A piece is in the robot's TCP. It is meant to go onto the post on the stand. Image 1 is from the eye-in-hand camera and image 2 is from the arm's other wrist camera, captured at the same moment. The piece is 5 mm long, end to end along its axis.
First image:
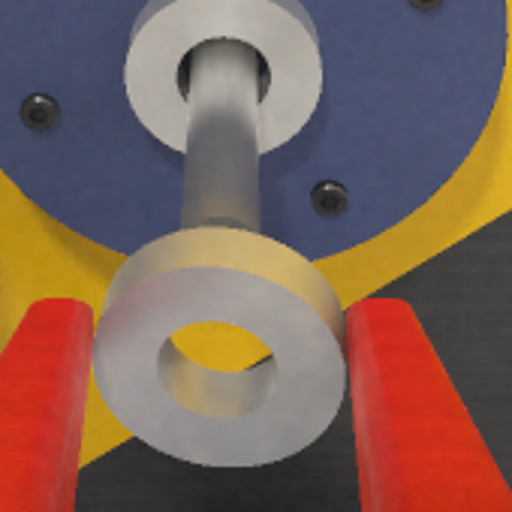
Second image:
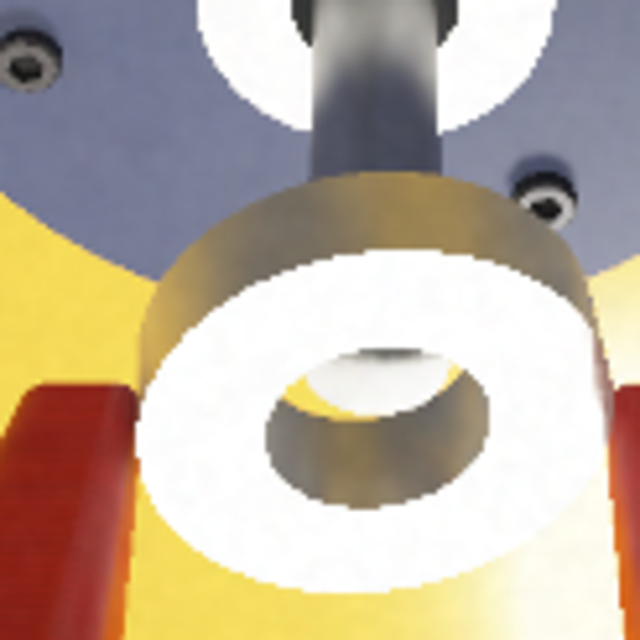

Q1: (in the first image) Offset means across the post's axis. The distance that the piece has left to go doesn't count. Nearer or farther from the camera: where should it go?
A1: nearer
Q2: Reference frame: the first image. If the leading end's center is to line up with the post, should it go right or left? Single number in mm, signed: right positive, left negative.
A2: -0.5
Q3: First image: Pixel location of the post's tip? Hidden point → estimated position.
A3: (219, 250)
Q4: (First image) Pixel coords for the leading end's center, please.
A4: (224, 325)
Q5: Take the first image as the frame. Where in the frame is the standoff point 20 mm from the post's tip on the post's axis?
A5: (215, 451)
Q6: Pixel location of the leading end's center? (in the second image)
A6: (366, 340)
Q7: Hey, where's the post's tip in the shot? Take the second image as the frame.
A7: (375, 361)
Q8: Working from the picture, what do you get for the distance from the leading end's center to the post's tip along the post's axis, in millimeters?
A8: 3.3
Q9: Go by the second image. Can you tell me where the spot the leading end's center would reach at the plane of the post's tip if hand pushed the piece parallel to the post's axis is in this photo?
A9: (366, 284)
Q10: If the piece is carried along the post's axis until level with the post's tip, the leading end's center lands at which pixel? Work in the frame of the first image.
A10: (224, 296)
